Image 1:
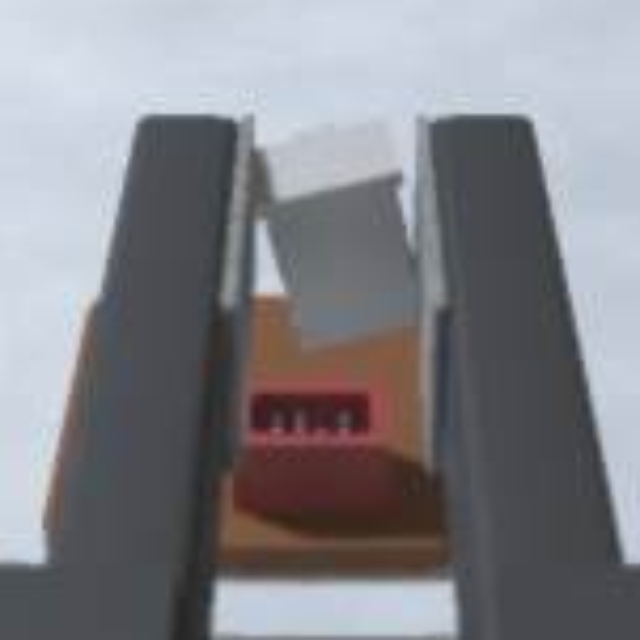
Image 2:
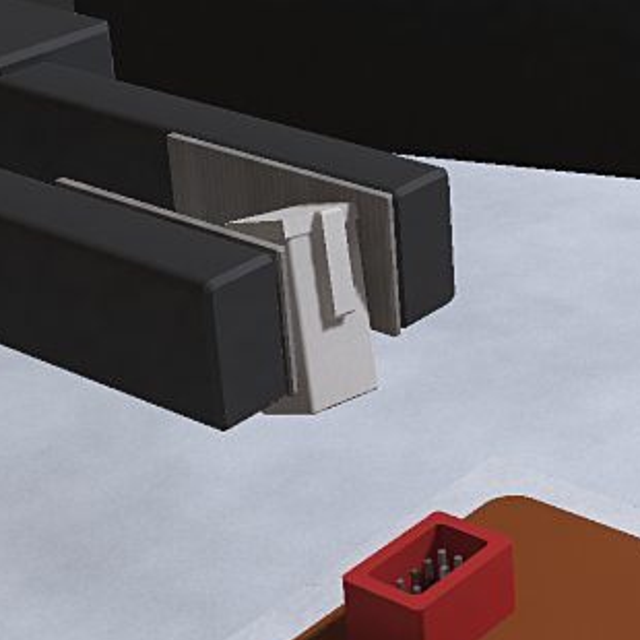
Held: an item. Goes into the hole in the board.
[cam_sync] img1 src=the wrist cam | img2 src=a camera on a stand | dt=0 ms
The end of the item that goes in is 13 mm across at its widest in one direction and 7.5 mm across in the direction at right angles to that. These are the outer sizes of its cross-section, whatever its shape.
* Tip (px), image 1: (358, 312)
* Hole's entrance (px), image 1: (310, 412)
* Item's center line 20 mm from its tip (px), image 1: (323, 174)
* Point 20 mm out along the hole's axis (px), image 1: (309, 263)
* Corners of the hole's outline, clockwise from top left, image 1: (251, 391), (370, 392), (371, 433), (248, 433)
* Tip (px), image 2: (321, 401)
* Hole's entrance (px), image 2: (428, 558)
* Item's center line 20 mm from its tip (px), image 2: (296, 227)
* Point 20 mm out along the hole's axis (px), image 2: (418, 408)
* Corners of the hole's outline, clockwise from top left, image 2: (364, 574), (439, 522), (491, 542), (417, 597)
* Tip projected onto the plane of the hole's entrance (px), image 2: (334, 552)
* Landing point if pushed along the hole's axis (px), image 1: (357, 466)

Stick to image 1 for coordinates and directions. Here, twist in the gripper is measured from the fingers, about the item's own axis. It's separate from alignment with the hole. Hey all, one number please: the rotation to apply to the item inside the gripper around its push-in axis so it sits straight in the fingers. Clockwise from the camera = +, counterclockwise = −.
9.6°

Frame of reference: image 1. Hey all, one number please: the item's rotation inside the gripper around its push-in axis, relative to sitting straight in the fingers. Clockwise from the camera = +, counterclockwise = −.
-9.6°

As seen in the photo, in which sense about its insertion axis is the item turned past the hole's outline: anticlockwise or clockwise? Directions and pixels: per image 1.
anticlockwise

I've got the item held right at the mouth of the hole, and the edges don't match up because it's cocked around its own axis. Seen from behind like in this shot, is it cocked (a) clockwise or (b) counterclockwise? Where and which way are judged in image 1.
b

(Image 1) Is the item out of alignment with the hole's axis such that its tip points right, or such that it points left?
Right

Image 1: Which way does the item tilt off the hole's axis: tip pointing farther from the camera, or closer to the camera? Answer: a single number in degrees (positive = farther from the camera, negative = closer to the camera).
14.7

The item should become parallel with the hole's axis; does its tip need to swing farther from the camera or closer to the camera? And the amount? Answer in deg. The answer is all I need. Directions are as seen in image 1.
Closer, 14.7°

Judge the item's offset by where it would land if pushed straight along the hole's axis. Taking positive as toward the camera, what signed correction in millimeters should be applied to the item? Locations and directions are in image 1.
-10.0 mm

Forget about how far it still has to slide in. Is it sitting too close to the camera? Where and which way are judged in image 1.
Yes

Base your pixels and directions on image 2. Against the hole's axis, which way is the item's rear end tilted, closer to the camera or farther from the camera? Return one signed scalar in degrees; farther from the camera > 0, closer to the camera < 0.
17.5

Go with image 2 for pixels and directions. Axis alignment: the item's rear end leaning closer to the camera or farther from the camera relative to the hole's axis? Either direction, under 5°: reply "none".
Farther

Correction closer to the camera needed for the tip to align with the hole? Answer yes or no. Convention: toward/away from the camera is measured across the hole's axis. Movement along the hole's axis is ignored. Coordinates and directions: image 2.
Yes
